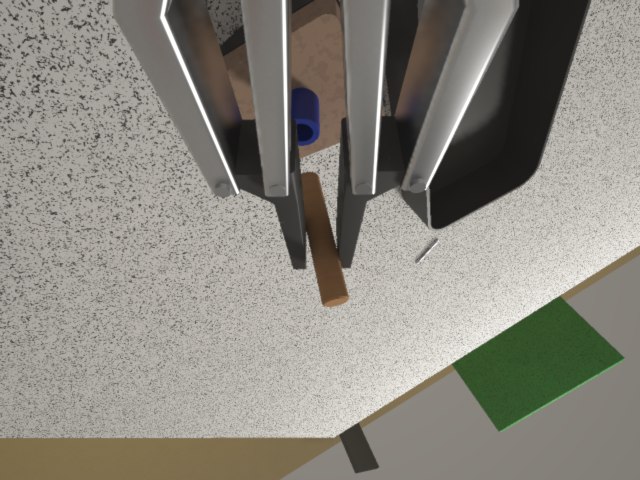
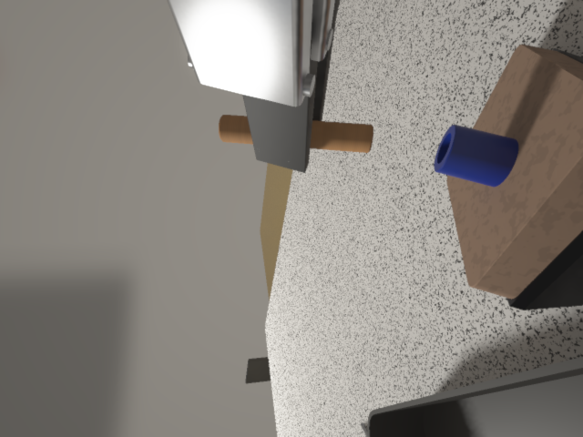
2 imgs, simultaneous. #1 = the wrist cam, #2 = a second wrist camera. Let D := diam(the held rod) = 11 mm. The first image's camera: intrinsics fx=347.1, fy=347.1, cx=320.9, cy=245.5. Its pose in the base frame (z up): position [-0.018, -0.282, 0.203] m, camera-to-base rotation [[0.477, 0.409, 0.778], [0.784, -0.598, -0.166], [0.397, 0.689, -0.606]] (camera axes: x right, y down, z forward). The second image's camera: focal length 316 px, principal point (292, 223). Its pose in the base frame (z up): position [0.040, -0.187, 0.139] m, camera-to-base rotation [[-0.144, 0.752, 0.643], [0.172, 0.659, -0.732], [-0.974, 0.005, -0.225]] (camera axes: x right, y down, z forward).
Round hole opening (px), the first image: (301, 132)
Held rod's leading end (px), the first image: (307, 178)
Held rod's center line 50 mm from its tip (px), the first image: (330, 277)
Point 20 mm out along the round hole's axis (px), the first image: (301, 163)
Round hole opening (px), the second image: (443, 148)
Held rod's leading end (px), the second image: (371, 139)
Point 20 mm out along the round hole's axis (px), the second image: (392, 135)
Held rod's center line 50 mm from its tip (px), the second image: (248, 130)
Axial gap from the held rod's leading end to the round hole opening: 28 mm
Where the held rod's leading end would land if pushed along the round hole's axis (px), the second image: (441, 156)
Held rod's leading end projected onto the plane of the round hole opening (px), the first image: (307, 135)
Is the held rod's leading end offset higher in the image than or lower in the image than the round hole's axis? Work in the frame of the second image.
Lower
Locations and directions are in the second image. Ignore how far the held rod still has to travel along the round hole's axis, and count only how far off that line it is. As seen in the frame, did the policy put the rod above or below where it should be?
Below
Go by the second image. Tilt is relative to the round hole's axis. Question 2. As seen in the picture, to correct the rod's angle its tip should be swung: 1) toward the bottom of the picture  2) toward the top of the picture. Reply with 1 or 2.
1
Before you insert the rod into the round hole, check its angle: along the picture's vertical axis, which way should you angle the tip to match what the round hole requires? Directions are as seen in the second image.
Down
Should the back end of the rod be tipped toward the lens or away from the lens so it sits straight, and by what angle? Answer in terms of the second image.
Away from the lens, 5°
